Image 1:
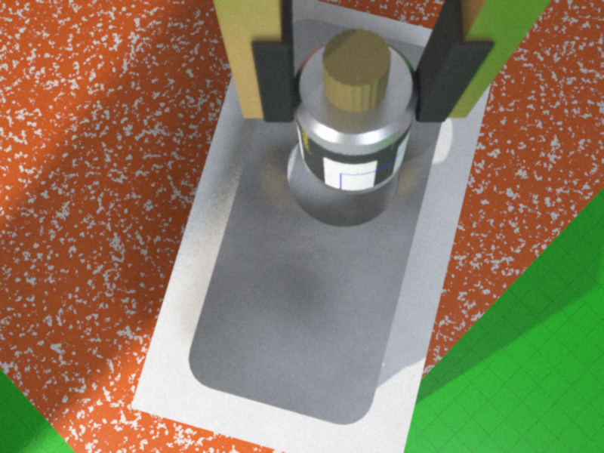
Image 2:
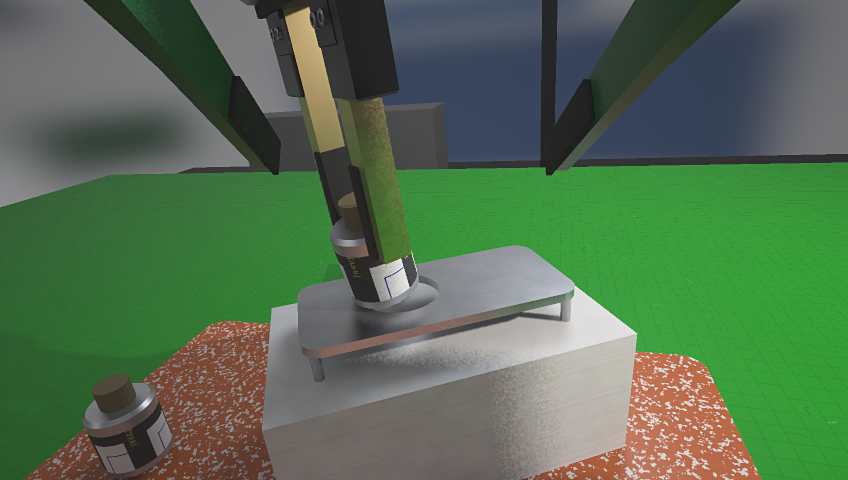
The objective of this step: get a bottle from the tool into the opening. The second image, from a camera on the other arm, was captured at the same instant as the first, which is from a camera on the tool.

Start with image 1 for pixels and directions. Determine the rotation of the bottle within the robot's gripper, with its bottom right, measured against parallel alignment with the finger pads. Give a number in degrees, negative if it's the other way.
4

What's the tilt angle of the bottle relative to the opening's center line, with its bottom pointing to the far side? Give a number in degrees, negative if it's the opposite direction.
-9

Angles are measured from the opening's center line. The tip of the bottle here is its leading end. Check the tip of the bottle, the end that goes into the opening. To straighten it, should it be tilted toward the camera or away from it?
Away from it

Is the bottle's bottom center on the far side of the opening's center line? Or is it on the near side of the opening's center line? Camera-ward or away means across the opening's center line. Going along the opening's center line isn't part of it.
Far side

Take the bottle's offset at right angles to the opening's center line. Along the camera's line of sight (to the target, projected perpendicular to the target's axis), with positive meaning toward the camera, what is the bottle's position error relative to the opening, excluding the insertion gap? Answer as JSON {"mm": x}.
{"mm": -7.2}

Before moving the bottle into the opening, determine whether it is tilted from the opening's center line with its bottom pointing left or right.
Right
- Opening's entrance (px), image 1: (343,171)
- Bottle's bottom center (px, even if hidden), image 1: (352,149)
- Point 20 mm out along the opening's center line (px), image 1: (348,155)
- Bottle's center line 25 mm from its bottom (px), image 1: (354,111)
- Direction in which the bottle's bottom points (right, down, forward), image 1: [0.07, 0.32, 0.95]
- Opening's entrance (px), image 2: (401,292)
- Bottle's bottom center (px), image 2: (386,288)
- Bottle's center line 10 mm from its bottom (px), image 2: (380,272)
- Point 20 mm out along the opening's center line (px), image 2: (396,256)
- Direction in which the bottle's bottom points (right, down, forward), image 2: [0.21, 0.84, 0.51]
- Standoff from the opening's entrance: 3.1 mm
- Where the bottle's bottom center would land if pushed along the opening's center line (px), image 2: (386,294)
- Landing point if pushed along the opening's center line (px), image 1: (351,152)

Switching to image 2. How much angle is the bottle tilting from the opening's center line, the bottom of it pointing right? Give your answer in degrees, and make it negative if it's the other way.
8

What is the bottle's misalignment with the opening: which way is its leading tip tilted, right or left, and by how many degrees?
Right, 8 degrees
